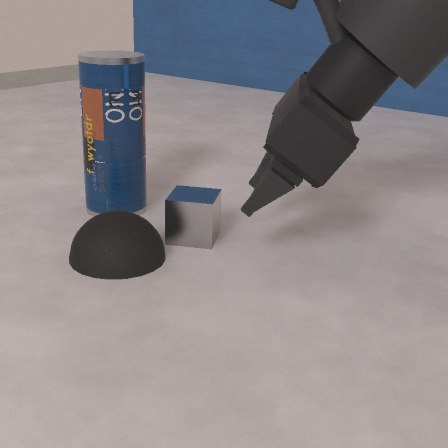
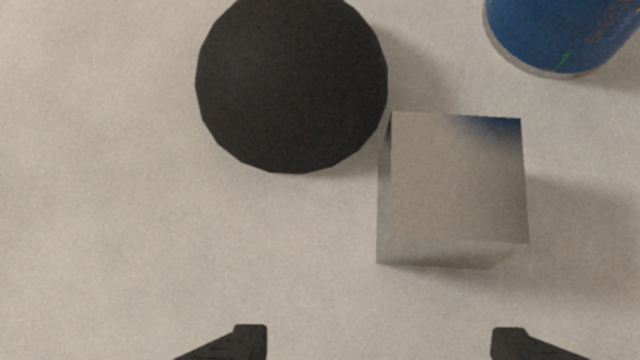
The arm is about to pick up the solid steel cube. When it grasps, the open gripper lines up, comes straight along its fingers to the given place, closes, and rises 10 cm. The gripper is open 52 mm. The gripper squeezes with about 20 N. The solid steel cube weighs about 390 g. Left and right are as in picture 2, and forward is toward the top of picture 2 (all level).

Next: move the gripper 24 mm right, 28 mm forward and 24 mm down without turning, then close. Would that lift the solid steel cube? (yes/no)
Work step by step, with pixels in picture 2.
Open fingertips: [360, 246] and [538, 248]
Their height above the table: 21 mm
Way in: clear.
The fingers overlap it by 8 mm from their tips.
Width at the pads: 36 mm
Once gripped, the pads press on it head-on.
Weight: about 390 g
Center of mass: [443, 195]
The pads can hold that.
Answer: yes
